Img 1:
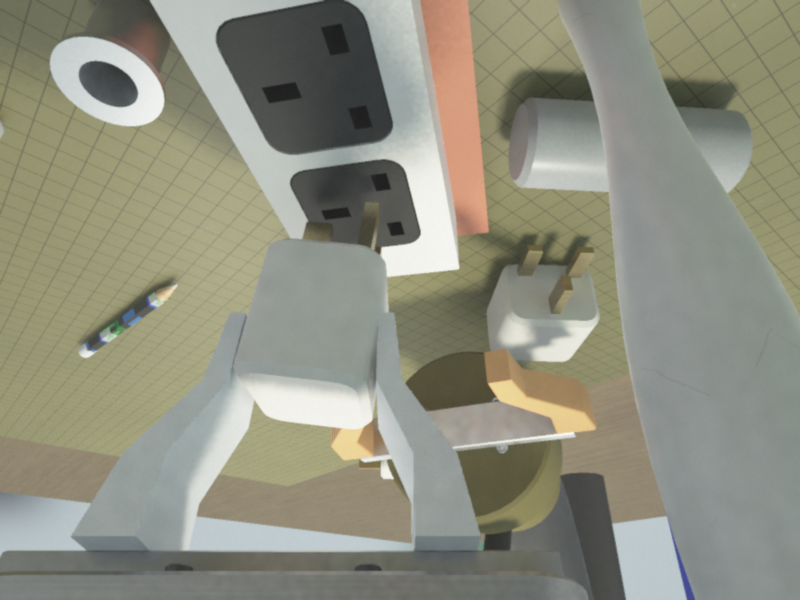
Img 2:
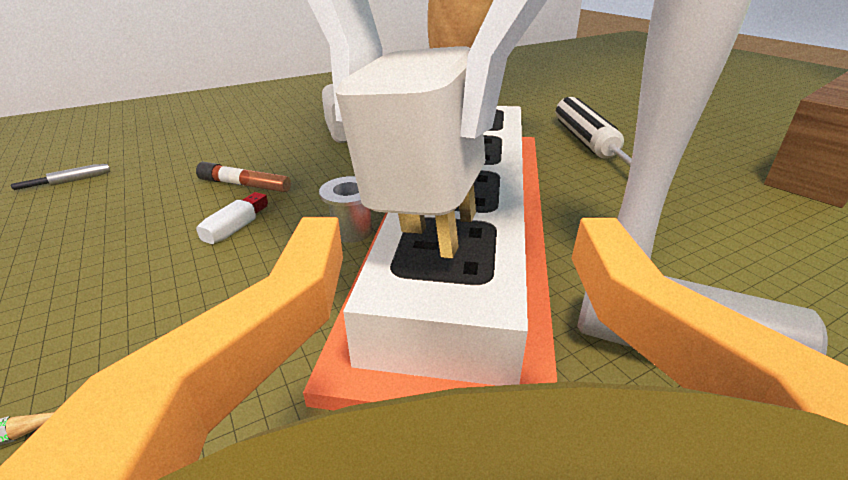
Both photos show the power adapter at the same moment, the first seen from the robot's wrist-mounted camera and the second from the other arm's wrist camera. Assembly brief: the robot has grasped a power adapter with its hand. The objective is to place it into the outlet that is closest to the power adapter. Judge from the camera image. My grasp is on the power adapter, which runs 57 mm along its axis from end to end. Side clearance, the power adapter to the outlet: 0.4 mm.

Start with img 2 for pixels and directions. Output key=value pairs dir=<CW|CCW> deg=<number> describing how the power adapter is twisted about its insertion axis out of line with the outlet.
dir=CW deg=11

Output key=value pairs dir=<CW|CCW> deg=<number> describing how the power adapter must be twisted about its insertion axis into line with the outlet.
dir=CCW deg=11

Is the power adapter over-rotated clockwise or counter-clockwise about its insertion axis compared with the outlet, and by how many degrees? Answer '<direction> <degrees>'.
clockwise 11

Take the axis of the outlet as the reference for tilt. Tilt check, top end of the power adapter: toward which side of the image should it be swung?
Right

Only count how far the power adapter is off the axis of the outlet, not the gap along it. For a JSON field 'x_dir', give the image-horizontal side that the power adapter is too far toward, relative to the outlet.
left

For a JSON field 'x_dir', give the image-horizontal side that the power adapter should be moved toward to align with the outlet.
right

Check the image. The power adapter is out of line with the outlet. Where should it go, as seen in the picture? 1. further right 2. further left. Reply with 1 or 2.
1
